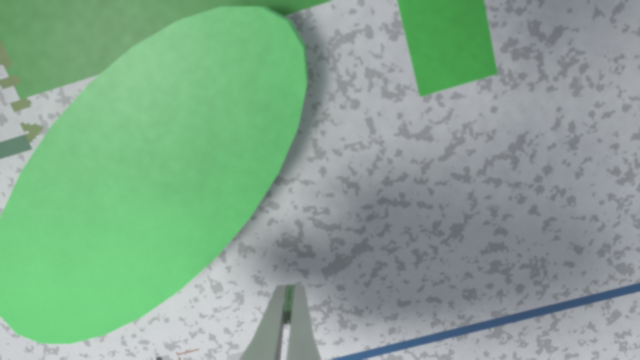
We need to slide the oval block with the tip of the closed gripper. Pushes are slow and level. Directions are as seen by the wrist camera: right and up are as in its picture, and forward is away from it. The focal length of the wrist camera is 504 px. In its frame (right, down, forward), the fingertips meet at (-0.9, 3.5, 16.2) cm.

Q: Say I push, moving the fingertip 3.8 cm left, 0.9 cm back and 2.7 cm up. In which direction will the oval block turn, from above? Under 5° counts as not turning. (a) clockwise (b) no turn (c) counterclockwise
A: b
